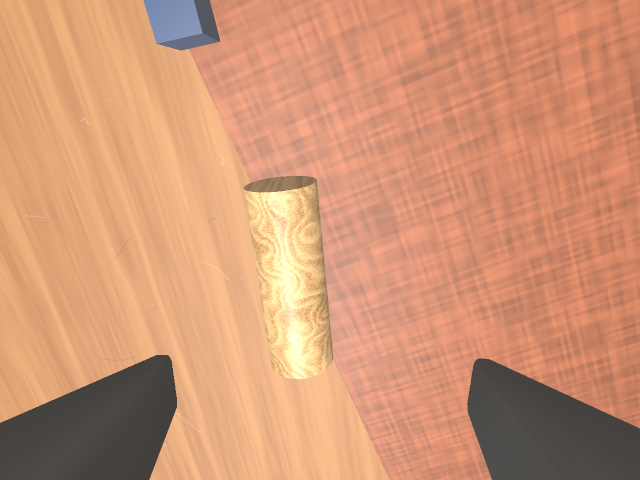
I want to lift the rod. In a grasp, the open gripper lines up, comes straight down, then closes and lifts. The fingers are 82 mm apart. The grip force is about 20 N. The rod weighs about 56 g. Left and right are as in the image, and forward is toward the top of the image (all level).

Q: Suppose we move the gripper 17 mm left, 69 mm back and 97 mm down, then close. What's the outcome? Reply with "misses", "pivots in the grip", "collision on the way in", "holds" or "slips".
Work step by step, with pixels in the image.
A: Open fingertips: (219, 367) and (366, 369)
Their height above the table: 19 mm
Way in: clear.
The fingers overlap it by 16 mm from their tips.
Width at the pads: 34 mm
Once gripped, the pads press on it about 5° from head-on.
Weight: about 56 g
Center of mass: (292, 277), 49 mm horizontally from the middle of where it's gripped
The pads can hold that.
Answer: holds
